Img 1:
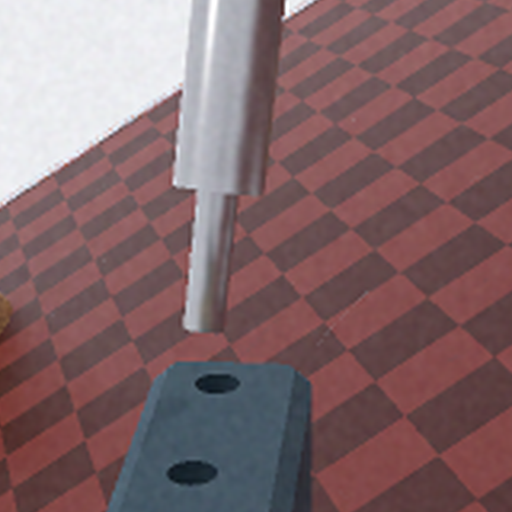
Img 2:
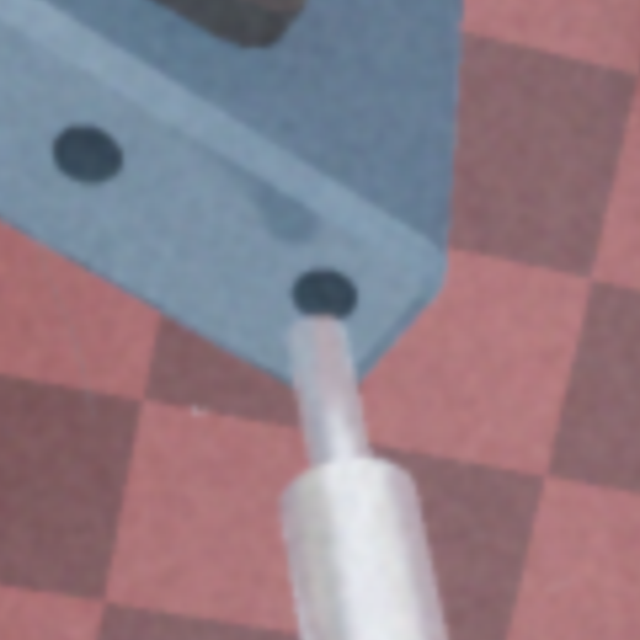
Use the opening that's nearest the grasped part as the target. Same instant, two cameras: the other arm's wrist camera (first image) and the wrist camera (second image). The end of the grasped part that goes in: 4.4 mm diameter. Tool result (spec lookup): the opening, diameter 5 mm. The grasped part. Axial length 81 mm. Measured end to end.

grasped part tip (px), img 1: (203, 330)
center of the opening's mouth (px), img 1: (217, 383)
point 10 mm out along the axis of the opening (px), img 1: (214, 299)
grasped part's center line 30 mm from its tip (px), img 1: (234, 42)
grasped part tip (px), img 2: (315, 334)
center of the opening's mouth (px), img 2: (324, 295)
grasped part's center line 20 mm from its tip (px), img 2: (359, 562)
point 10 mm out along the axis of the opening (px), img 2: (314, 378)
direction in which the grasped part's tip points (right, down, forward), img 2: [-0.23, -0.86, 0.46]
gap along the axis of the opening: 6.7 mm
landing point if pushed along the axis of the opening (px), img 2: (322, 279)
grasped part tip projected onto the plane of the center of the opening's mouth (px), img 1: (205, 387)
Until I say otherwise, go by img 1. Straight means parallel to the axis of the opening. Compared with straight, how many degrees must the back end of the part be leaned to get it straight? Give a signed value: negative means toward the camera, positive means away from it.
-17.9°
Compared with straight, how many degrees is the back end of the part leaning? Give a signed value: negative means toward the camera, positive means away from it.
+17.9°
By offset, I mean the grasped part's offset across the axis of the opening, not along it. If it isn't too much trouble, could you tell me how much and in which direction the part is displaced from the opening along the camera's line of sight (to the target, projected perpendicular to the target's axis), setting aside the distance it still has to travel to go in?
0.8 mm toward the camera
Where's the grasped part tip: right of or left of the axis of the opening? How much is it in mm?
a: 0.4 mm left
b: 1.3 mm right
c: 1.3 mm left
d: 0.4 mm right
c
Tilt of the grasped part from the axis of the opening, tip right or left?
left
